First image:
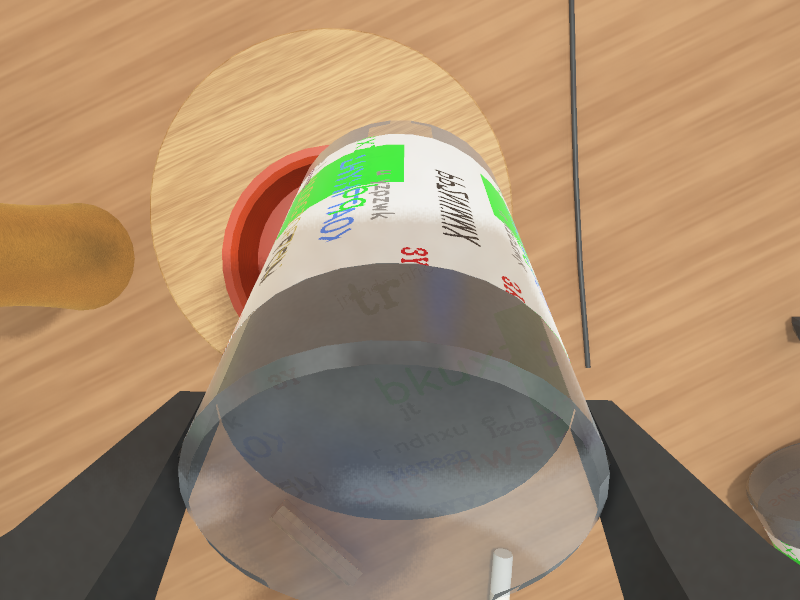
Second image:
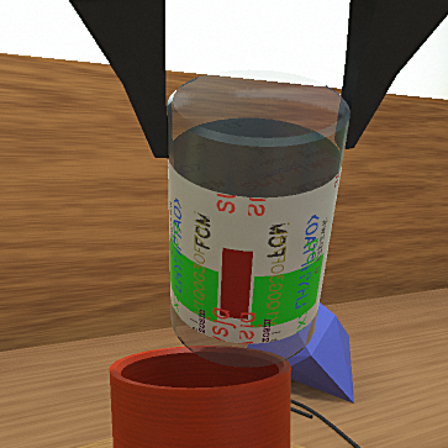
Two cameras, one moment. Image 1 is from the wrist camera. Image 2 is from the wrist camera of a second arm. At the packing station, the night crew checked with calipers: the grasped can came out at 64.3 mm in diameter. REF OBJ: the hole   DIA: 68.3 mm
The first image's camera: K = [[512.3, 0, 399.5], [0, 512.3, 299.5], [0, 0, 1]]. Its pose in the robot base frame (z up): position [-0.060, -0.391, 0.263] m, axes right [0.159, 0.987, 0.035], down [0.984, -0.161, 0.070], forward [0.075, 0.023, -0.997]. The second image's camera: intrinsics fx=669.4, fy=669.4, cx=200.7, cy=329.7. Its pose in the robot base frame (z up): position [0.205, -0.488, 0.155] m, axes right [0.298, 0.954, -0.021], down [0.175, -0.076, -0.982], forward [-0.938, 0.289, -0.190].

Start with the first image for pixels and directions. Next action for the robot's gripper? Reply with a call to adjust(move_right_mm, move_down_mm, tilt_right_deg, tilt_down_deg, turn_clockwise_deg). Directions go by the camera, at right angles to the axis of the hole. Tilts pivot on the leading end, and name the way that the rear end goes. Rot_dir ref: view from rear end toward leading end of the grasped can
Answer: adjust(-21.4, 11.3, 2, -30, 0)
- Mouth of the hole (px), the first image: [336, 260]
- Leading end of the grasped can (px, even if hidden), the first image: [399, 223]
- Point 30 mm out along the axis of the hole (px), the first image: [326, 259]
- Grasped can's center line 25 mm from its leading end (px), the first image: [398, 263]
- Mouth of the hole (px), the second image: [199, 364]
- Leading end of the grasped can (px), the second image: [242, 320]
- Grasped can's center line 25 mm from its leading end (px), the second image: [246, 275]
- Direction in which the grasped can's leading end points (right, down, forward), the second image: [-0.01, 0.76, 0.65]
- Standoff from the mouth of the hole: 16.4 mm
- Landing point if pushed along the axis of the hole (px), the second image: [243, 356]
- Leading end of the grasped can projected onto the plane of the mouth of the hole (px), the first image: [398, 227]
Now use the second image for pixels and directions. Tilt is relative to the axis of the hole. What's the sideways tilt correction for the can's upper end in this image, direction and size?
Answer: Left, 3°
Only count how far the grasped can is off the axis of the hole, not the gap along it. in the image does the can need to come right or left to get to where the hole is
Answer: left
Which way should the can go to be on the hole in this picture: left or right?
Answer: left
